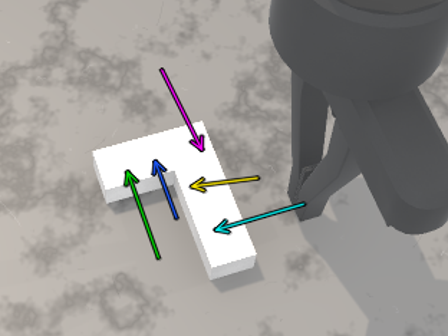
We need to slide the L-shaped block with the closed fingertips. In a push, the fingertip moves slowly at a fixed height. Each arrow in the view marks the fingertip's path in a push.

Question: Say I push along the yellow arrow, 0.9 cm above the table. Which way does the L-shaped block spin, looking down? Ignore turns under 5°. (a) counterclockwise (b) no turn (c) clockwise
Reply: b
